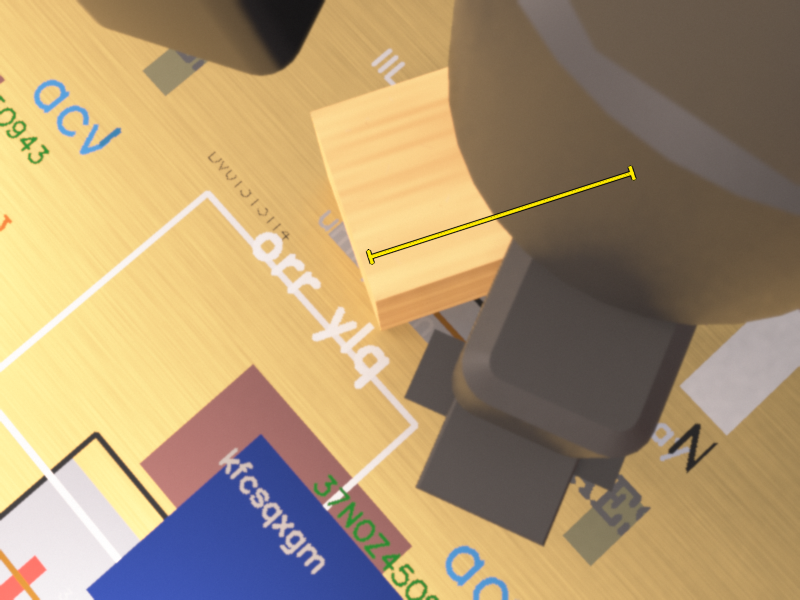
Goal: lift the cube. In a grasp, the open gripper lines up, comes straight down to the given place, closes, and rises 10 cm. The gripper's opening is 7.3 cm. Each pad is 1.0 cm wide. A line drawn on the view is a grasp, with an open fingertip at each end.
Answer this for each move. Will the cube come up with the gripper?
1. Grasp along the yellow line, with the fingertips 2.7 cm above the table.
No
